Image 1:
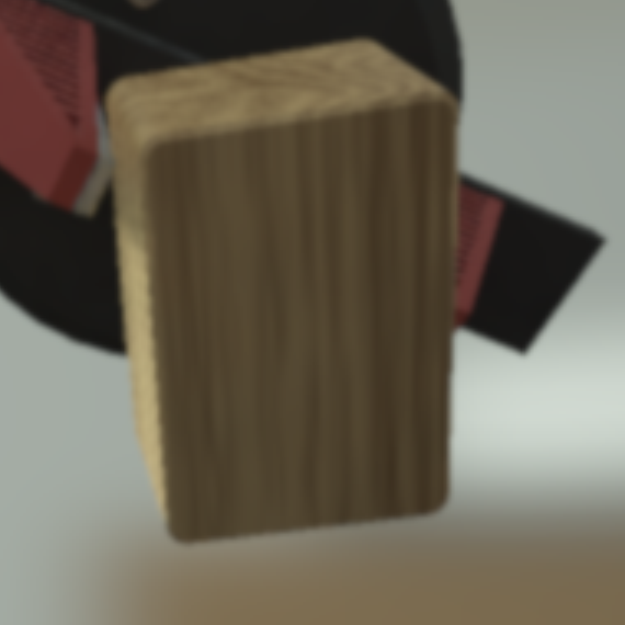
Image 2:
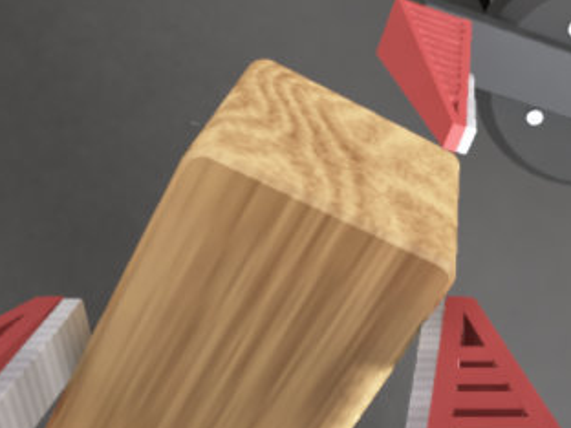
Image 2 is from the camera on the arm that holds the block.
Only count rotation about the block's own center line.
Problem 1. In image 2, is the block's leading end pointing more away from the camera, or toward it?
away

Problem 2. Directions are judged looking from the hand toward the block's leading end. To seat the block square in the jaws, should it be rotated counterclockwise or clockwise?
counterclockwise

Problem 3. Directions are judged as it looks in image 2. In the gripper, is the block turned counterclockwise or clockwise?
clockwise
